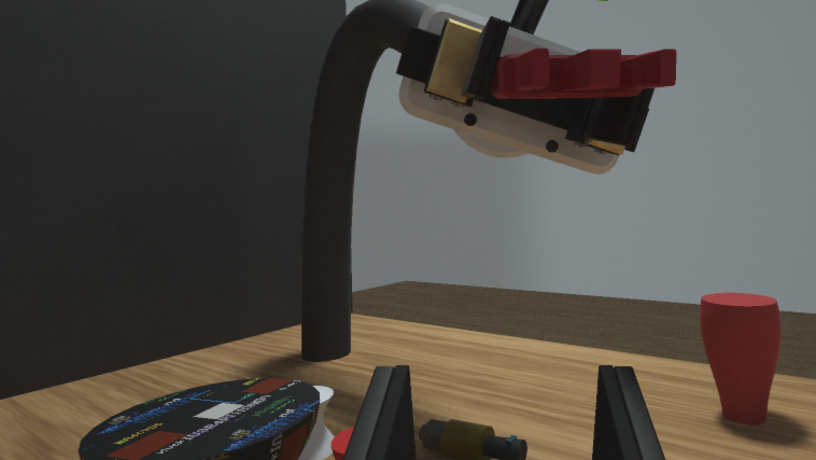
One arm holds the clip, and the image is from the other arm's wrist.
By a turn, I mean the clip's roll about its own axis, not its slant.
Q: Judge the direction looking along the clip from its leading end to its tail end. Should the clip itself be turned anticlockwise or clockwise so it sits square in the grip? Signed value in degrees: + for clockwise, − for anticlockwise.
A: 19
